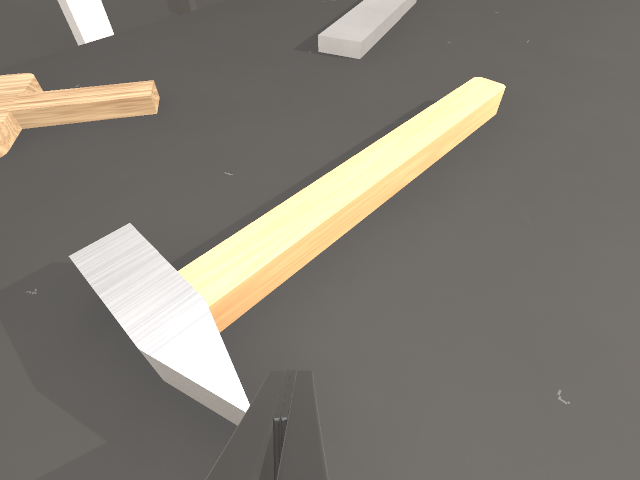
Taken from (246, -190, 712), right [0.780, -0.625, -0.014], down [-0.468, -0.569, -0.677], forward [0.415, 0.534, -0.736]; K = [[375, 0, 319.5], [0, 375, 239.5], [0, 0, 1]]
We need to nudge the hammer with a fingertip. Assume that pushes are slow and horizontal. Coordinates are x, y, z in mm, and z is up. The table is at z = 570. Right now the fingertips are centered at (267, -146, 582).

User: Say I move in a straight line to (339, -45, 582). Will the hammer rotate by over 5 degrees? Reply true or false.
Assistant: true

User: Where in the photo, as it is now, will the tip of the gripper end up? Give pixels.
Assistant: (290, 171)

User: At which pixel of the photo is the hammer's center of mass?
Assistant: (202, 287)

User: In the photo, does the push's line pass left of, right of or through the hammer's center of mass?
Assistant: Right of it

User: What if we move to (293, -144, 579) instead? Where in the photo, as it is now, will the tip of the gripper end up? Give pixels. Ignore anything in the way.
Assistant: (344, 351)
